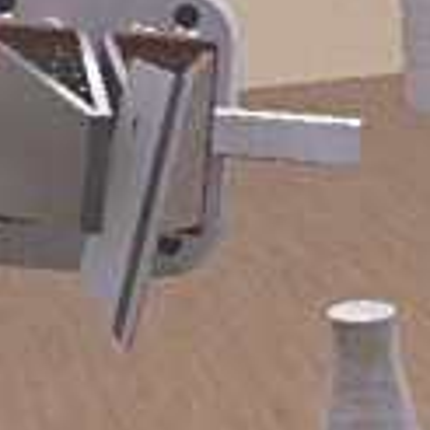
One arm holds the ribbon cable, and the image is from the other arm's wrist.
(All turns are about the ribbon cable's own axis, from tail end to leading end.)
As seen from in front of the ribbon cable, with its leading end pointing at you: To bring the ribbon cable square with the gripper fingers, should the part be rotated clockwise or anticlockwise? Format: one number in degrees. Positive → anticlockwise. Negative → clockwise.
+9

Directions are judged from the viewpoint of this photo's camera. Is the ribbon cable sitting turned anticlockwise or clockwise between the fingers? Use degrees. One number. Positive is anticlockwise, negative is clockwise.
-9

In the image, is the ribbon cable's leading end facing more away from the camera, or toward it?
toward
